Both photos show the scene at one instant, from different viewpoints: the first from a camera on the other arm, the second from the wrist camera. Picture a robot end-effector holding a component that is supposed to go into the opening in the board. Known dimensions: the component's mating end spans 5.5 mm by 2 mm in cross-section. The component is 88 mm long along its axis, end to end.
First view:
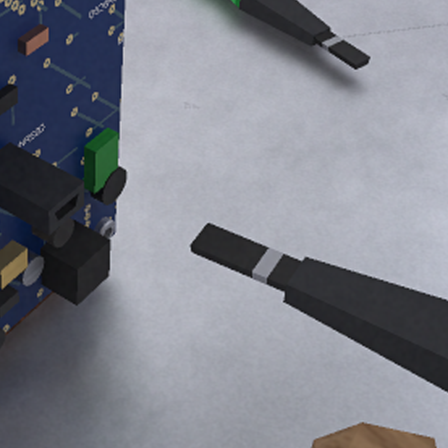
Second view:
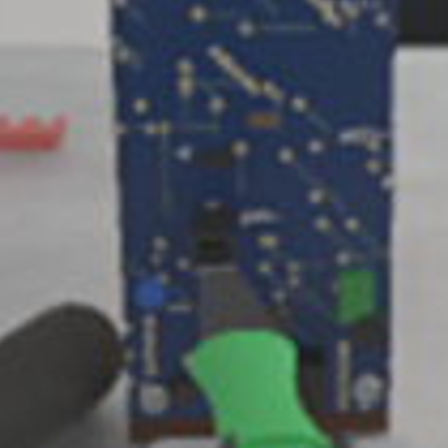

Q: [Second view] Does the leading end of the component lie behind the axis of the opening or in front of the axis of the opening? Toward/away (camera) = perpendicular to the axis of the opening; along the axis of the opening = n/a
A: in front
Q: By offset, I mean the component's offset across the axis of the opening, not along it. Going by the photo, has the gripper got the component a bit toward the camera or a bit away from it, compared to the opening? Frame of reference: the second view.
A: A bit toward the camera, 8.1 mm.
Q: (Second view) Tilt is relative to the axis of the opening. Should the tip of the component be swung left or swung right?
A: It should be swung right.
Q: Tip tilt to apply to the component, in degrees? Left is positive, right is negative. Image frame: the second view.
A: -6°
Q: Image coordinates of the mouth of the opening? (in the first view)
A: [66, 208]
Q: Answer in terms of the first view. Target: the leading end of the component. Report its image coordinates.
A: [198, 238]
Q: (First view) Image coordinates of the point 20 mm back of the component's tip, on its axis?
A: [331, 294]
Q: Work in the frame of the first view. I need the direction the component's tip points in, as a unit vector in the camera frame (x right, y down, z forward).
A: [-0.83, -0.36, 0.42]
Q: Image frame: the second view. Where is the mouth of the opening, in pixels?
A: [213, 247]
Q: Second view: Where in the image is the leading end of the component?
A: [210, 251]
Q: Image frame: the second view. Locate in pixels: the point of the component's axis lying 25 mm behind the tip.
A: [228, 312]
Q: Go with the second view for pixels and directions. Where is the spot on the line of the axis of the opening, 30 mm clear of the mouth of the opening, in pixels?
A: [211, 313]
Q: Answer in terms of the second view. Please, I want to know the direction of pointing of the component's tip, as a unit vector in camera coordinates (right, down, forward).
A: [-0.20, -0.23, 0.95]
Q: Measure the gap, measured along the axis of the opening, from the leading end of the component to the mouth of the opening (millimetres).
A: 23.8
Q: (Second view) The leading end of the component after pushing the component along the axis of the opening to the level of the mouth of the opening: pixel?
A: [211, 205]
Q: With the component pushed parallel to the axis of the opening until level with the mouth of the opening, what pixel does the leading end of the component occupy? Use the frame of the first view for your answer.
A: [66, 169]
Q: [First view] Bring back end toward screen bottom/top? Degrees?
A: Toward screen bottom, 5°
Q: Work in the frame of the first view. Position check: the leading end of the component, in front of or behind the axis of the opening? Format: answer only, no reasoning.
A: in front
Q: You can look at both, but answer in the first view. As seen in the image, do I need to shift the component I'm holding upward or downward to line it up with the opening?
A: downward
